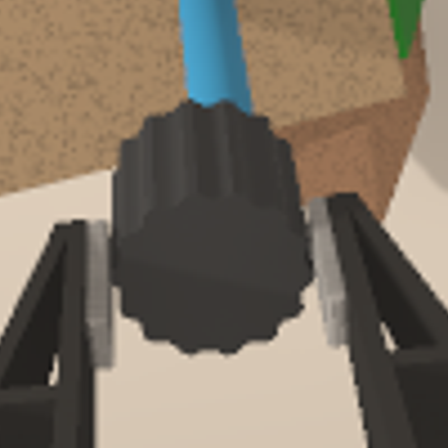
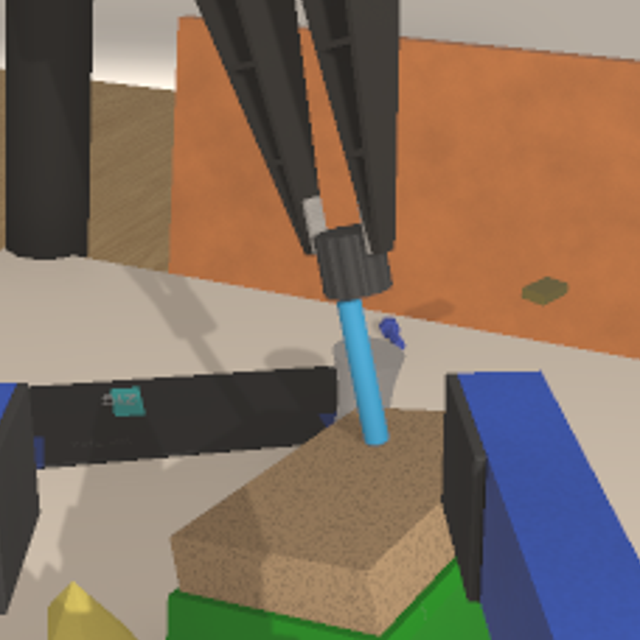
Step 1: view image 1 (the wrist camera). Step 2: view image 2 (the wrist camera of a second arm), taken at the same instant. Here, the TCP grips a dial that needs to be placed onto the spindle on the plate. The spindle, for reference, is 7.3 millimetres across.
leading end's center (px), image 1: (204, 178)
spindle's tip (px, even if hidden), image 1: (226, 150)
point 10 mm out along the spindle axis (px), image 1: (233, 200)
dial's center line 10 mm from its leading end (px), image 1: (208, 231)
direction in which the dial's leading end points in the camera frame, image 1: [-0.01, -0.53, 0.85]
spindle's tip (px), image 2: (348, 299)
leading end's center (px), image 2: (358, 290)
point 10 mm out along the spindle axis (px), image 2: (341, 265)
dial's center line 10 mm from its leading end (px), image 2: (352, 257)
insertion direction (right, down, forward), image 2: [0.20, 0.98, 0.01]
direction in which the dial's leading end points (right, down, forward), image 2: [0.19, 0.98, 0.02]
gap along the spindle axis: 2.0 mm
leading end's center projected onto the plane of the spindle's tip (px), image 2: (360, 297)
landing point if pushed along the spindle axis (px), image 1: (203, 168)
